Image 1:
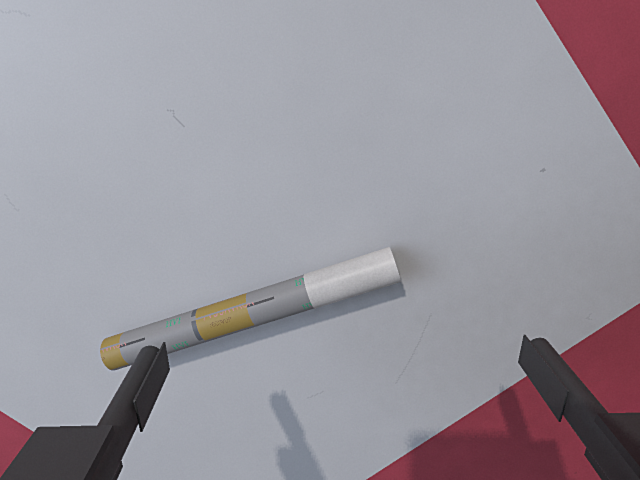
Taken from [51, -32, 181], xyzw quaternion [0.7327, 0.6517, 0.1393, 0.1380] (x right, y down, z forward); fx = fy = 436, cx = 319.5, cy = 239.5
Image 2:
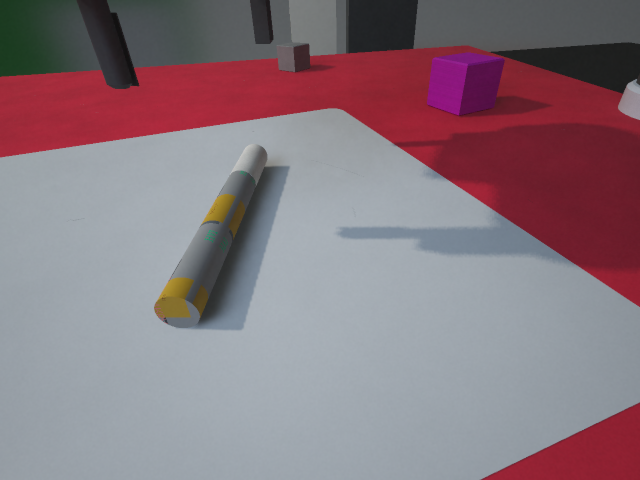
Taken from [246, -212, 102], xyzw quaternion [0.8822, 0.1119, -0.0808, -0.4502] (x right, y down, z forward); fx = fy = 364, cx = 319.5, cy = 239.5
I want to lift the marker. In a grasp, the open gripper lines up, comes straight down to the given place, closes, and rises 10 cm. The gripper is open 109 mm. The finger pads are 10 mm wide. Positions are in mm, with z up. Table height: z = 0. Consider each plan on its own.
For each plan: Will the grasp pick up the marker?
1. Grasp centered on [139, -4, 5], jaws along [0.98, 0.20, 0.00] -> Yes.
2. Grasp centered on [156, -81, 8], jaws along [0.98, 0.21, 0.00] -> Yes.
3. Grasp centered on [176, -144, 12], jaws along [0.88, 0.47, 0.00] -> No.
